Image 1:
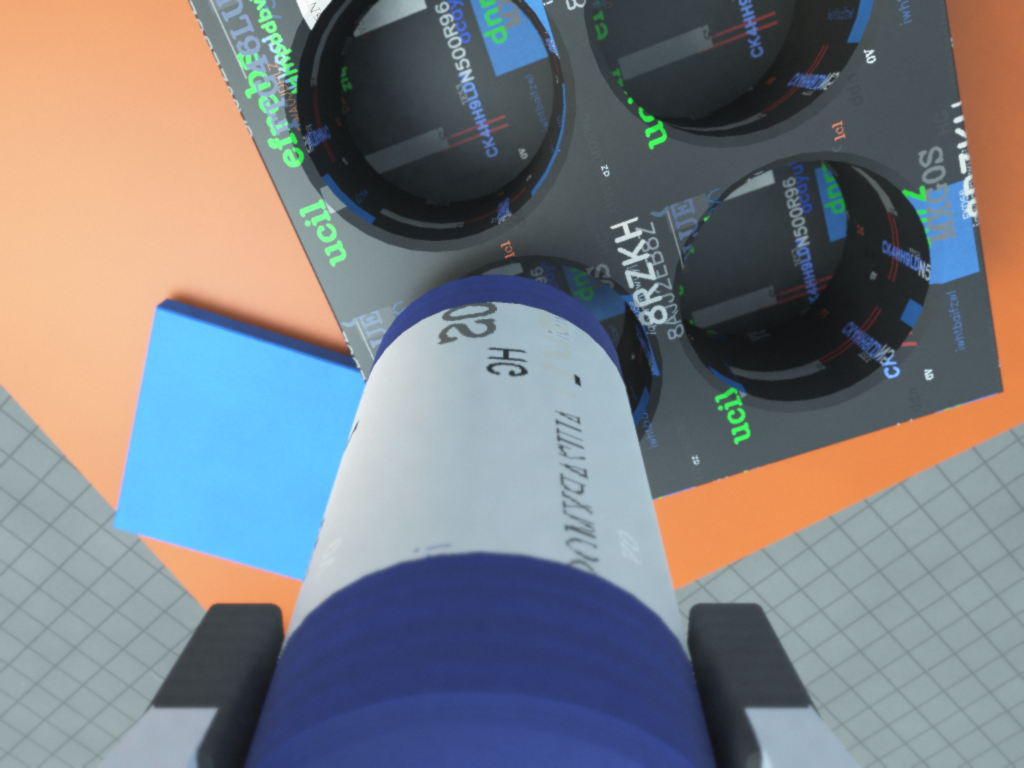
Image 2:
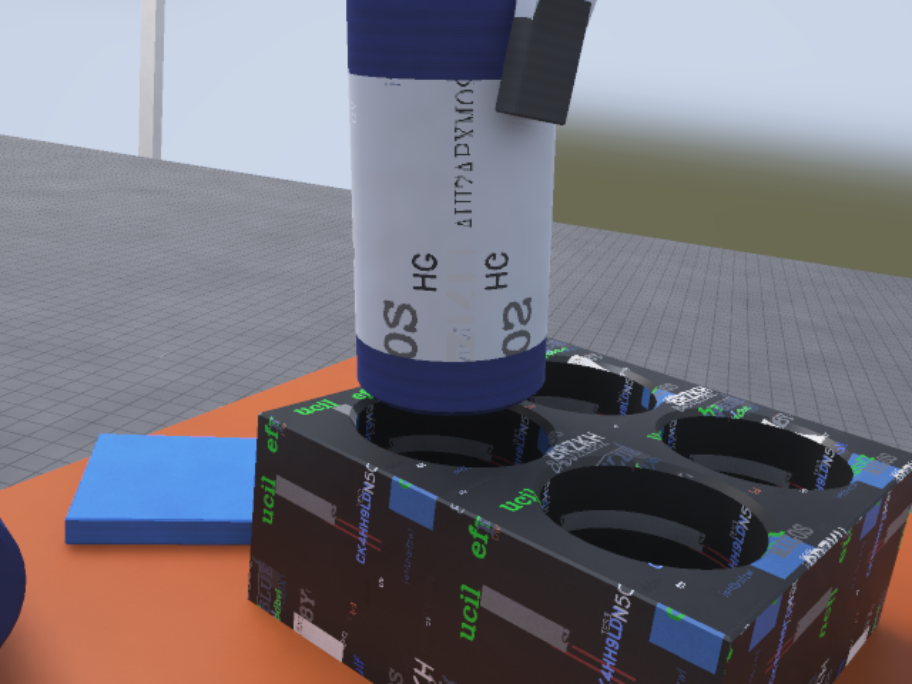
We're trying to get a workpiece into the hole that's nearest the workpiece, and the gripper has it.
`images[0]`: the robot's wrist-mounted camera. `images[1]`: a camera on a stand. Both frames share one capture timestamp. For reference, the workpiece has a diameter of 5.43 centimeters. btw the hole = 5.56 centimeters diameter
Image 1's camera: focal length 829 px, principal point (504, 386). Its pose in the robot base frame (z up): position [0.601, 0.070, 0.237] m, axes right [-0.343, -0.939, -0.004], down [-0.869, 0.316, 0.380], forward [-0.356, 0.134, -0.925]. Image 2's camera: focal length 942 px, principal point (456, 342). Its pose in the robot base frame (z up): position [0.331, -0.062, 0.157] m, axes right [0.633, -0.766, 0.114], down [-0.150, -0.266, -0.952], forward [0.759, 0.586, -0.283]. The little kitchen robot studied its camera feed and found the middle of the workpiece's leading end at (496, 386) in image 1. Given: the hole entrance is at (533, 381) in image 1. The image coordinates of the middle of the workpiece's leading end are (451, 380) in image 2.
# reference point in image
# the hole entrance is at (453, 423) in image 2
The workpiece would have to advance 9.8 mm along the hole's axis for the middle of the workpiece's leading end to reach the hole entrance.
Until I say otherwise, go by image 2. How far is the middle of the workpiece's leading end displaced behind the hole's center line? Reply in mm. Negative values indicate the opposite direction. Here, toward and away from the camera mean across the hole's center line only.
+8.6

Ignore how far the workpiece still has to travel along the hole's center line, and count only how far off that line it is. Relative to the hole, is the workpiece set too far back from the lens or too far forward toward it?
Too far back from the lens, 8.6 mm.

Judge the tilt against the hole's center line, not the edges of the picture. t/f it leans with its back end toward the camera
true

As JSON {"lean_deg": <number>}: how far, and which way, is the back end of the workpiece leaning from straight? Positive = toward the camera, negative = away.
{"lean_deg": 3.5}

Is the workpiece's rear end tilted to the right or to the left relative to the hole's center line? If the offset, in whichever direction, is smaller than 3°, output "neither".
Left

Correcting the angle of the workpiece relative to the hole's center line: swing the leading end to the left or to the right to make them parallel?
Left

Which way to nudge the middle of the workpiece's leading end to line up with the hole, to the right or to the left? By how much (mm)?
Right, 2.3 mm
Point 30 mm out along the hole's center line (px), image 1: (538, 438)
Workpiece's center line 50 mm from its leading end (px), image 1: (491, 533)
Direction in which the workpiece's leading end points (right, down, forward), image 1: [0.01, -0.49, 0.87]
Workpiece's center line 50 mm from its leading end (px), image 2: (452, 210)
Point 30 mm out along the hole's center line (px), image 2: (466, 322)
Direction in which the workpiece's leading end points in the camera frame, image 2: [-0.01, 0.94, 0.34]
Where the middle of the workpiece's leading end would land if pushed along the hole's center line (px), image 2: (447, 411)
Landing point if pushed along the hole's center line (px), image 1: (497, 370)

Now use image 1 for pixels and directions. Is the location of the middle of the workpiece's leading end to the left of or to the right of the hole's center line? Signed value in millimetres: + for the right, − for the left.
-8.4

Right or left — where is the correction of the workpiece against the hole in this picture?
Right
